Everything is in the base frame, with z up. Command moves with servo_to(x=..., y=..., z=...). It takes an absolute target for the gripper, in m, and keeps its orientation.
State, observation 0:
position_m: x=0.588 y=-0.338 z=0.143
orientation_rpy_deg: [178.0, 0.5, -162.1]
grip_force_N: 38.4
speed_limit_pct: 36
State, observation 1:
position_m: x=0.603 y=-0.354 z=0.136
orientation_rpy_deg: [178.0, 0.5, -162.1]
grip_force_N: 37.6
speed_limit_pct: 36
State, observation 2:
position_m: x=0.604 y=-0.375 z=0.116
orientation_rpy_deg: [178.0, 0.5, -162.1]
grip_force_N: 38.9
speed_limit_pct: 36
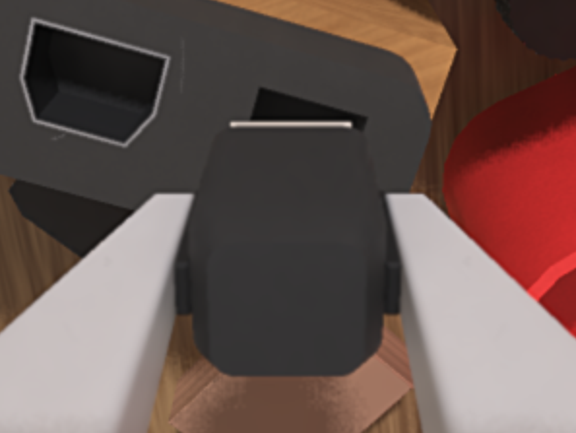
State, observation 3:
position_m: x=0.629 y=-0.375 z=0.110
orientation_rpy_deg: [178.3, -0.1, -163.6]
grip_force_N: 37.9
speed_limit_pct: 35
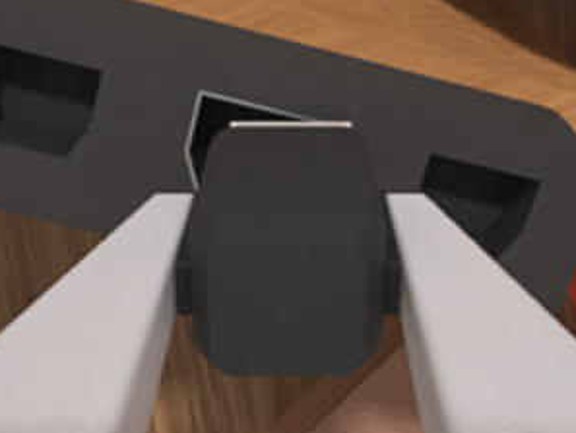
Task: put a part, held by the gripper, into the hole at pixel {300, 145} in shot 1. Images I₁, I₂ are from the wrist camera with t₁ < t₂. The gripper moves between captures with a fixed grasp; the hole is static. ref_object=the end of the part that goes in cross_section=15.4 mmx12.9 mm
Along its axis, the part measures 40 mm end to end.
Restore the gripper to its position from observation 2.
servo_to(x=0.604, y=-0.375, z=0.116)
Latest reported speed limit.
35%
